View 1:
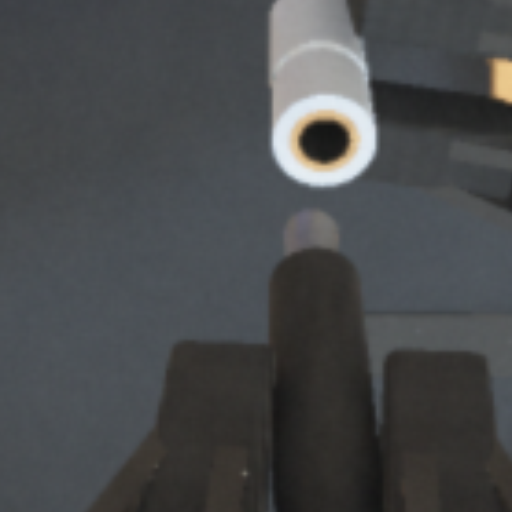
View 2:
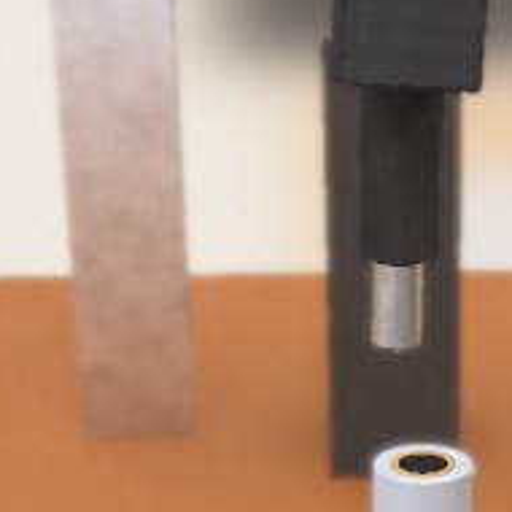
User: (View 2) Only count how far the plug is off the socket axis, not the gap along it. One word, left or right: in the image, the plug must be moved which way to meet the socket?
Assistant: right

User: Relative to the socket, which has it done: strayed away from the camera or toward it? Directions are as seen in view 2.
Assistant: away

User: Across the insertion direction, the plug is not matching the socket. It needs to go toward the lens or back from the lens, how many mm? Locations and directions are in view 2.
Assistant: Toward the lens, 1 mm.

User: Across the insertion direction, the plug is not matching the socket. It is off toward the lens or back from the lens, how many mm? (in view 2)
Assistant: Back from the lens, 1 mm.
